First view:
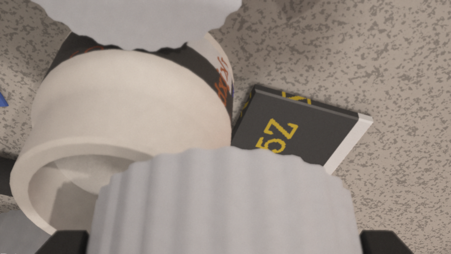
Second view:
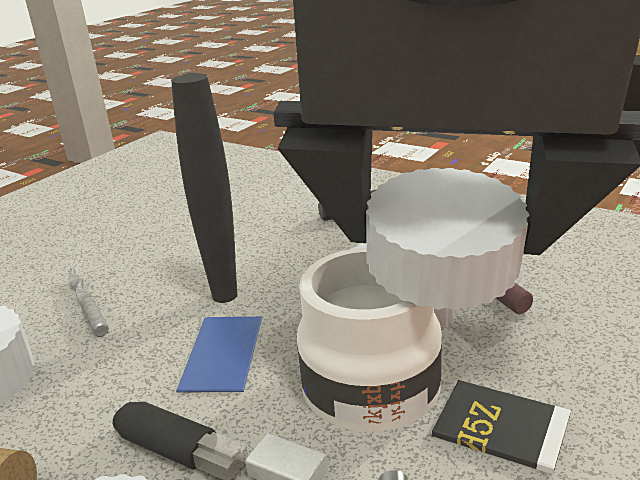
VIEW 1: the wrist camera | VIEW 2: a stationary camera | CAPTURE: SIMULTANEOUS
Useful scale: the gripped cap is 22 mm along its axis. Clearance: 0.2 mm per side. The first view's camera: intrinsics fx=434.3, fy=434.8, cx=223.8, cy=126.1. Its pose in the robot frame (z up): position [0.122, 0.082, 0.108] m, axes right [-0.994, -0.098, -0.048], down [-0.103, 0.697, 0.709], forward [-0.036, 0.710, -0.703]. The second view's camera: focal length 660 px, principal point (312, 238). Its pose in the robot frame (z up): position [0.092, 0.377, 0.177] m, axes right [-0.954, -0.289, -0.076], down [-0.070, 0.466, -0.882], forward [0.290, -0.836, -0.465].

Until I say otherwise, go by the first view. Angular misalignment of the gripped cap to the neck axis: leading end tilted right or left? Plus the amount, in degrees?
left, 4°
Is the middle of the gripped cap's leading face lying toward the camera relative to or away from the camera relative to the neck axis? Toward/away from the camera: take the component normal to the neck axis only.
toward
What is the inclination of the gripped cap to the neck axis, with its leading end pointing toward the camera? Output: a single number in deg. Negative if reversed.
8
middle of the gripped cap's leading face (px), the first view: (224, 215)
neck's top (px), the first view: (113, 209)
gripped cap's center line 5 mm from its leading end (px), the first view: (224, 237)
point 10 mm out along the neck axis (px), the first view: (103, 246)
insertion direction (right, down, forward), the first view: [0.05, -0.71, 0.70]
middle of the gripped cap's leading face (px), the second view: (442, 258)
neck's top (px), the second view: (366, 278)
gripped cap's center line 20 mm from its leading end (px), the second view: (445, 213)
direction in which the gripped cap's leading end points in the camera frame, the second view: [0.06, 0.80, 0.59]
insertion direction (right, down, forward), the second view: [0.08, 0.88, 0.46]
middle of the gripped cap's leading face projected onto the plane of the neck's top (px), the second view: (441, 271)
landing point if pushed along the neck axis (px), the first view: (225, 196)
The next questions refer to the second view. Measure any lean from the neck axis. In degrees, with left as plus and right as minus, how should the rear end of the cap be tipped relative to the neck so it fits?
+2°
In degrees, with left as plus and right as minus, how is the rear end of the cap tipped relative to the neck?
-2°
